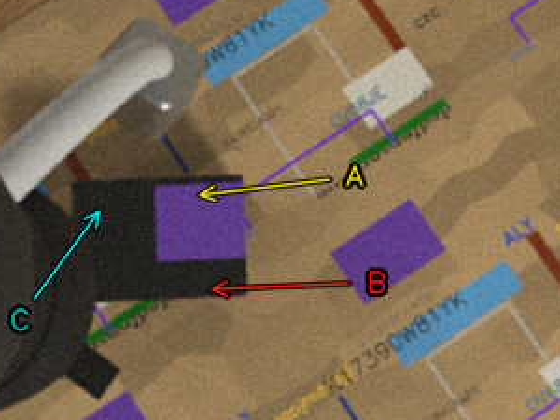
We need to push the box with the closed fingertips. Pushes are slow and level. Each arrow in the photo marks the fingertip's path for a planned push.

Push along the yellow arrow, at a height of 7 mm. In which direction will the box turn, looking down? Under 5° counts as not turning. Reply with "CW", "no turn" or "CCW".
CCW
